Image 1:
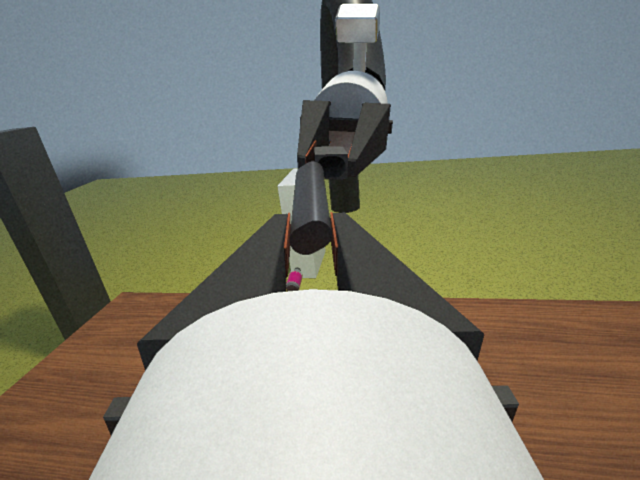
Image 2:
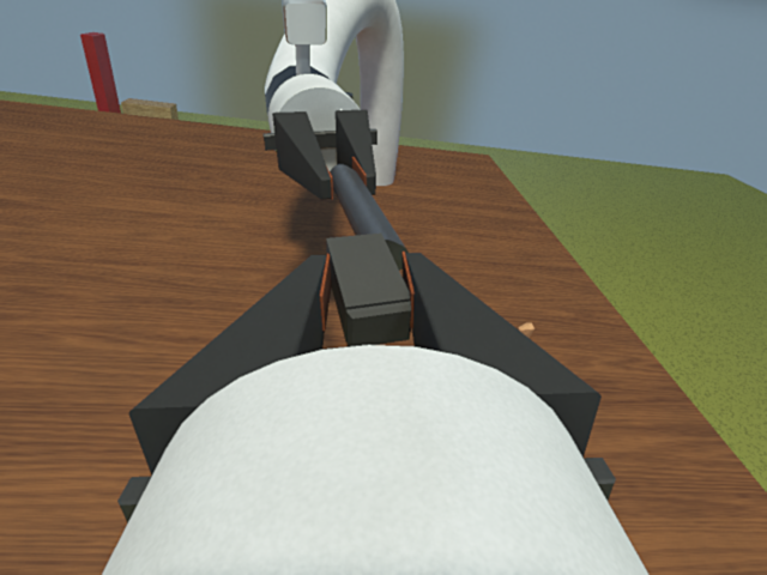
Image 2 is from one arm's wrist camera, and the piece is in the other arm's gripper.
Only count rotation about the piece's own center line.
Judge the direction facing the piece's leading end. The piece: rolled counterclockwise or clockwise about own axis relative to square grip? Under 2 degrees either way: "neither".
clockwise
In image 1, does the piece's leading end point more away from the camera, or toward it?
away
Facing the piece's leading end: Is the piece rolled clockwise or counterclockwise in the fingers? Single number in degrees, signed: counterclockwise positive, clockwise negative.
-31
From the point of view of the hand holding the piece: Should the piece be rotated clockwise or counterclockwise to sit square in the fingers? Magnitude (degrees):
31 degrees clockwise
